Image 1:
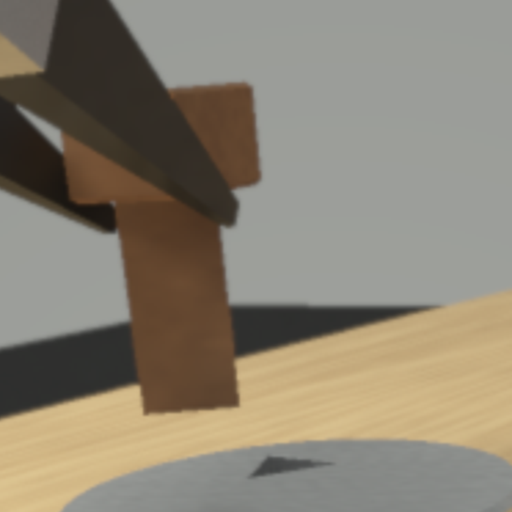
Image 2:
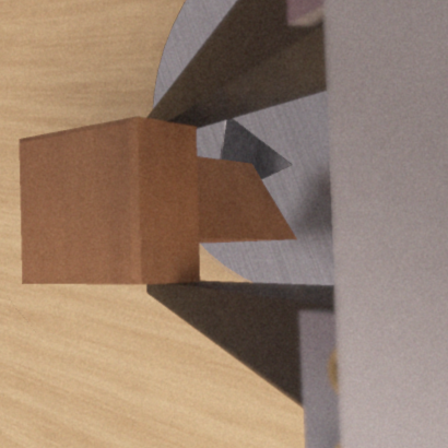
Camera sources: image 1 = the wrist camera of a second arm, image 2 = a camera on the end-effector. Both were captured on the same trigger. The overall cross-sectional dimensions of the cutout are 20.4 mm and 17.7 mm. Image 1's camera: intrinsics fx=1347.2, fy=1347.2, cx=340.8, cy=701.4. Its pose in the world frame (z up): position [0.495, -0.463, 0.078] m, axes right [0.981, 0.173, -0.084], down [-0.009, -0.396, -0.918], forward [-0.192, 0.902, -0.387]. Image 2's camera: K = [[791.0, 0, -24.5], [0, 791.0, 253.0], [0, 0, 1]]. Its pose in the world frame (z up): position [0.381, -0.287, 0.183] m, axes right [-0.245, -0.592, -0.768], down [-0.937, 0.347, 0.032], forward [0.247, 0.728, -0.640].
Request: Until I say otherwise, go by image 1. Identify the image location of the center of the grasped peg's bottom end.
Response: (194, 405)
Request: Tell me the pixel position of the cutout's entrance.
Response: (285, 464)
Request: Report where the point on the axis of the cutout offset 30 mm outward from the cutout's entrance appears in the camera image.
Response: (270, 313)
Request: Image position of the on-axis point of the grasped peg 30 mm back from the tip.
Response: (174, 246)
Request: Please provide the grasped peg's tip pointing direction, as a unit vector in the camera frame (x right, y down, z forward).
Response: [0.08, 0.90, 0.42]
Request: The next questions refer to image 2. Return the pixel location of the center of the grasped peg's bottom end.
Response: (253, 215)
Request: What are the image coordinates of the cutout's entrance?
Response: (243, 160)
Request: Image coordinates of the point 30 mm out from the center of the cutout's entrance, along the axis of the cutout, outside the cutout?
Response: (163, 154)
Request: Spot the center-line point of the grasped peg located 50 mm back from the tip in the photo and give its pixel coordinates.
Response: (99, 207)
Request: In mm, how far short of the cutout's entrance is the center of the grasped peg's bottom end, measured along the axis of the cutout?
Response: 14 mm
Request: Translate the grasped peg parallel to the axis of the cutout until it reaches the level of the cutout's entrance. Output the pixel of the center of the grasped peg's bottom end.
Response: (287, 215)
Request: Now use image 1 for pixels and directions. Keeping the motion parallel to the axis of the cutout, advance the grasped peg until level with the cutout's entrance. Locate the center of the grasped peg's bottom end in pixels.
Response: (202, 474)
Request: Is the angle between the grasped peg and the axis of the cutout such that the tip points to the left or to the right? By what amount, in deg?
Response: left, 0.2°
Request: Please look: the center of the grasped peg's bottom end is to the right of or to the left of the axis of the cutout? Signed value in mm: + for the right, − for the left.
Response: -17
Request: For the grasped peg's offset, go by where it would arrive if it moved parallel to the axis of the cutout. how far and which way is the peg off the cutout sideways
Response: 17 mm left
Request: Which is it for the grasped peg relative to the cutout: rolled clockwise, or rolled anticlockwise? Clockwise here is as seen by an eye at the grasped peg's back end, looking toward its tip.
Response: clockwise
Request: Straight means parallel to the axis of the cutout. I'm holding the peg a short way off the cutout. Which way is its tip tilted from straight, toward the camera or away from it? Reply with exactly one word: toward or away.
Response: away
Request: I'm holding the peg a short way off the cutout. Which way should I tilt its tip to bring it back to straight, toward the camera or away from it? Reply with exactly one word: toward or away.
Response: toward
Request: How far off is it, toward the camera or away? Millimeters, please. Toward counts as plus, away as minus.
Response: +1 mm
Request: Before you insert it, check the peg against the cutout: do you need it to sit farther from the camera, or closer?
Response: Farther
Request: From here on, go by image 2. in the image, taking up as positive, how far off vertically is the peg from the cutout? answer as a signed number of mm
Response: -12 mm
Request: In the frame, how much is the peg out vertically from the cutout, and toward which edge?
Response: 12 mm, toward the bottom edge
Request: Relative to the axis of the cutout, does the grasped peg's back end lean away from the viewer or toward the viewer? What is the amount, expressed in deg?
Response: toward, 1.6°
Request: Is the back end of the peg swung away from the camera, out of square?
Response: No
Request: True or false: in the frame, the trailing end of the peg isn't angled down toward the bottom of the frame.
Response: True
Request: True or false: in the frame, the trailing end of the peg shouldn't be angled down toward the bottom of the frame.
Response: False
